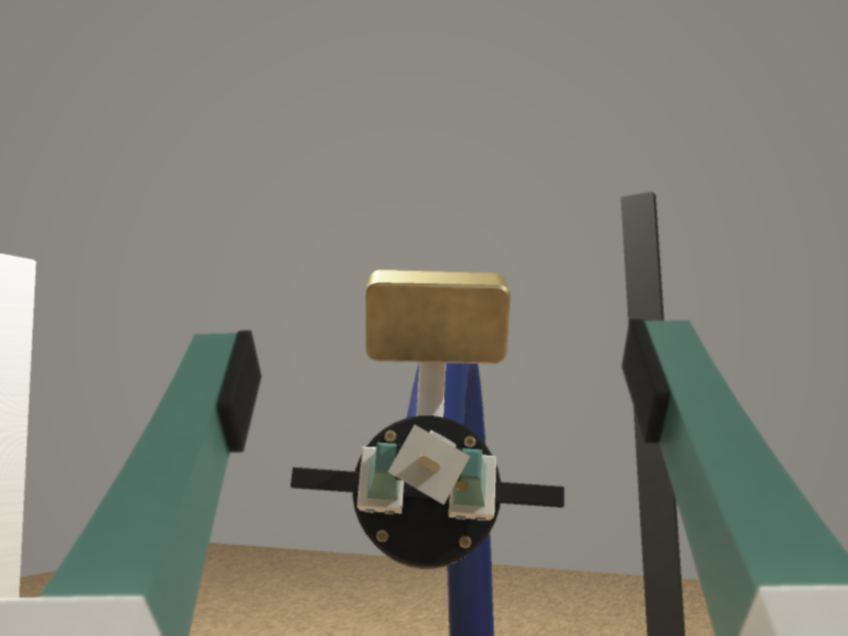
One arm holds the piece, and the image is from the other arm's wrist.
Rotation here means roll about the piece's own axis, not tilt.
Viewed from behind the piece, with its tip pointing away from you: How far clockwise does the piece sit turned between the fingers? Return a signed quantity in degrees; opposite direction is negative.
-26
